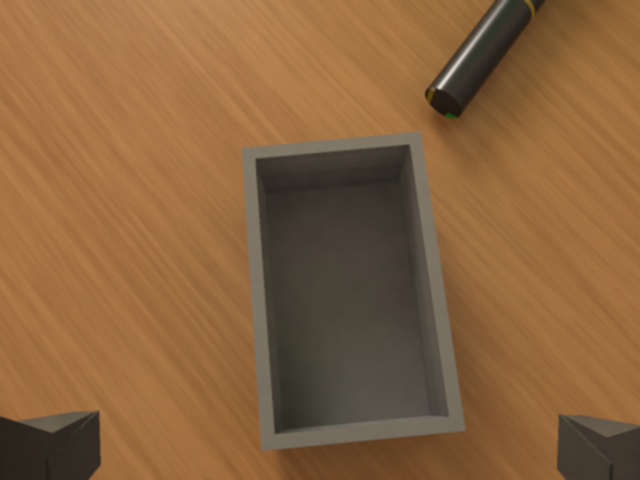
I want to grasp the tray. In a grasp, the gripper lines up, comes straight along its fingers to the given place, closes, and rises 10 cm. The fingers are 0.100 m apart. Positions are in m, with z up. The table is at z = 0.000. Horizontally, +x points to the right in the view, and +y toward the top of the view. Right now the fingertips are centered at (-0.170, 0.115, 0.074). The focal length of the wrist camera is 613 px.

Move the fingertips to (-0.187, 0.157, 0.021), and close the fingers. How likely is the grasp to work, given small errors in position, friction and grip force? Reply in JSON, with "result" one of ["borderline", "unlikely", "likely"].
{"result": "borderline"}

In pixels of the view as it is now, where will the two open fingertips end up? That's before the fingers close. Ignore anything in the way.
(120, 291) and (431, 293)

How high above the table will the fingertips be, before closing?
0.021 m

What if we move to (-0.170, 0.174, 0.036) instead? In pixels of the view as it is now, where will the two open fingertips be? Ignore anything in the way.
(163, 229) and (491, 230)

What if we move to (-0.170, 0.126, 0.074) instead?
(104, 388) and (552, 391)

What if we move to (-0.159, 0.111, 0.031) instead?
(194, 446) and (545, 448)

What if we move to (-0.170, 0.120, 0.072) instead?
(106, 411) and (551, 415)
